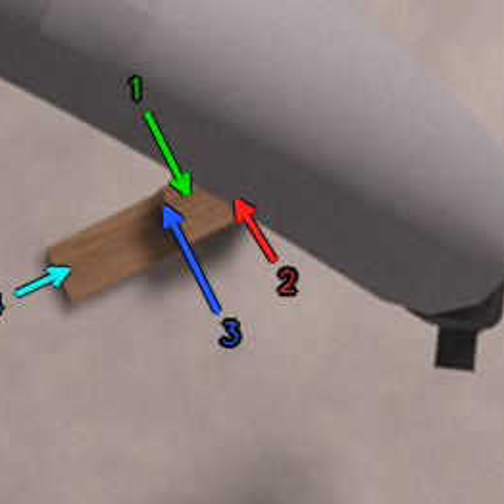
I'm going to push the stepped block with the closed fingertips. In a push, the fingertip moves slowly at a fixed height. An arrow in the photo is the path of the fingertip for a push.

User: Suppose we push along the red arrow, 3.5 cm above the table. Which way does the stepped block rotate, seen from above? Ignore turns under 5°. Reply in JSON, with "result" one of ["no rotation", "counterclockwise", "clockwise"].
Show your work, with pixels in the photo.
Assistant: The push goes from (273, 259) to (237, 202).
In the photo, it goes mostly up.
The center of mass is at (185, 212). Projected to the push's height, it's at (189, 208).
The push's line passes right of the center of mass.
Pushing up, right of the center of mass, turns it counterclockwise.
Answer: {"result": "counterclockwise"}
